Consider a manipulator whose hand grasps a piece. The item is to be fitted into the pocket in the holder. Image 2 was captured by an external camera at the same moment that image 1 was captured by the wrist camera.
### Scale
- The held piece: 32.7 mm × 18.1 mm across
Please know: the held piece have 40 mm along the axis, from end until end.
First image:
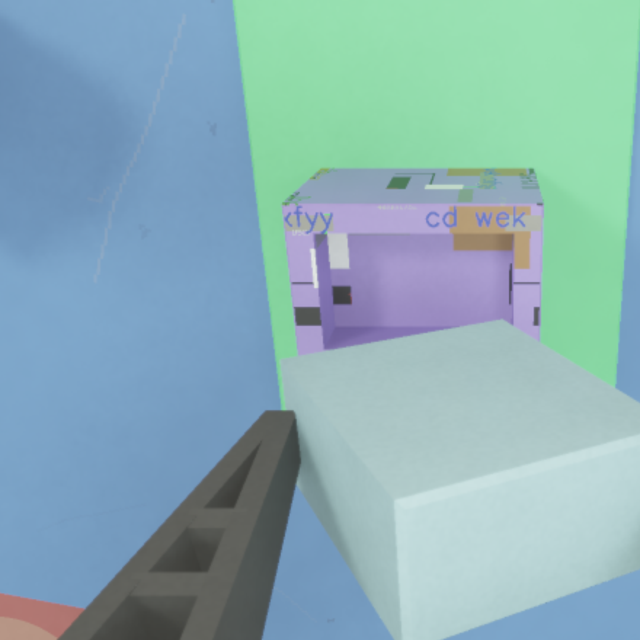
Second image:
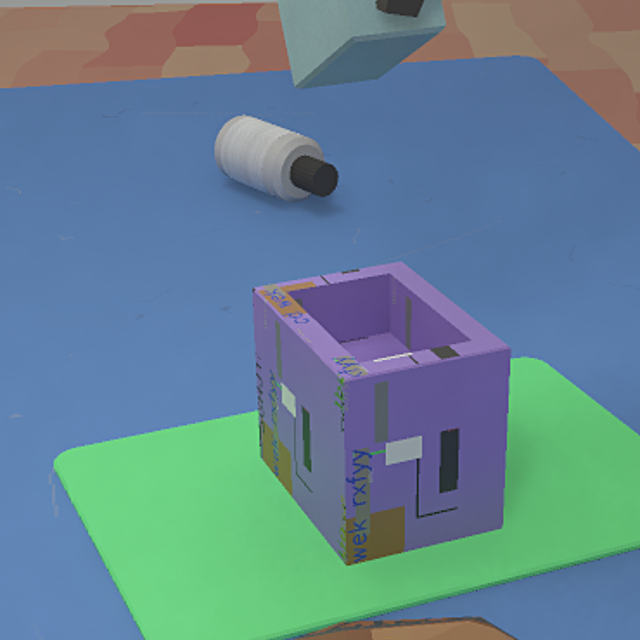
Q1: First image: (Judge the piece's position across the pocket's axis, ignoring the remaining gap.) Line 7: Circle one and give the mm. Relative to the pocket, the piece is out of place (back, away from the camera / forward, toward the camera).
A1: Forward, toward the camera, 1 mm
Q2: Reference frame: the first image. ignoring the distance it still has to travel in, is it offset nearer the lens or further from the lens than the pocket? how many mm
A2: nearer the lens, 1 mm
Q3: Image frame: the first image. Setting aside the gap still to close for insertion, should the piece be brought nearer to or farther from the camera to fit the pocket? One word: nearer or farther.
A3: farther
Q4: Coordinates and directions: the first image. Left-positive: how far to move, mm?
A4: 1 mm
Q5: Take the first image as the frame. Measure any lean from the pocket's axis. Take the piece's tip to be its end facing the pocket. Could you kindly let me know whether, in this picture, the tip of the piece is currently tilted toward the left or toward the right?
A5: The tip is tilted toward the left.
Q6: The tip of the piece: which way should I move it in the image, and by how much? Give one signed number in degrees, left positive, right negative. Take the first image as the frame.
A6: -27°
